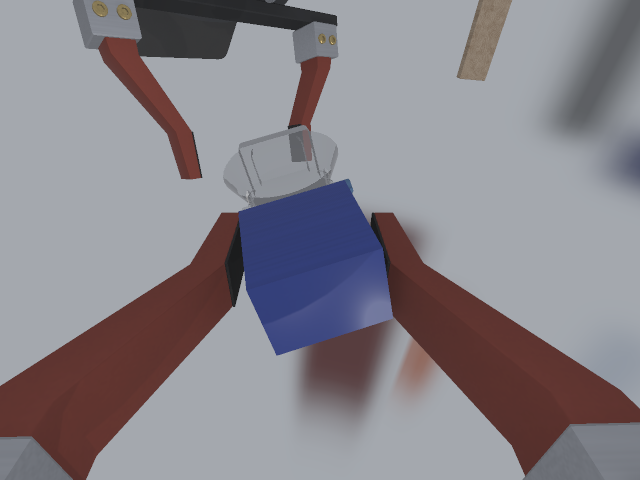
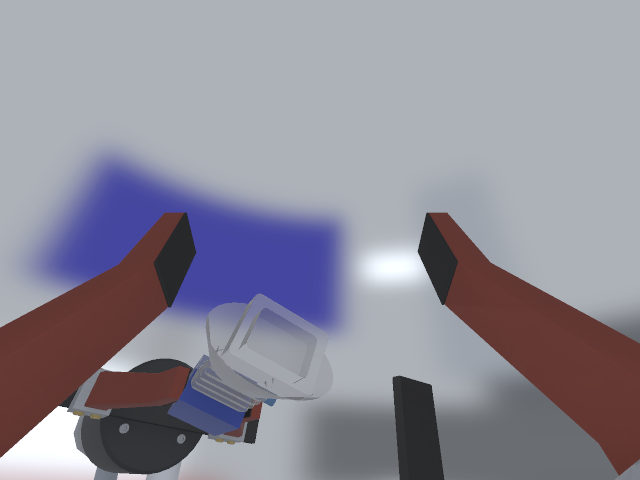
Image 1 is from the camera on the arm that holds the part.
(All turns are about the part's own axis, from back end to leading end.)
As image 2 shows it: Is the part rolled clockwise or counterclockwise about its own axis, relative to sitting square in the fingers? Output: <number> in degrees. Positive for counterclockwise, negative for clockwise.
-14
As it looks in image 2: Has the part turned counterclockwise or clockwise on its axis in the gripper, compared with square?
Clockwise
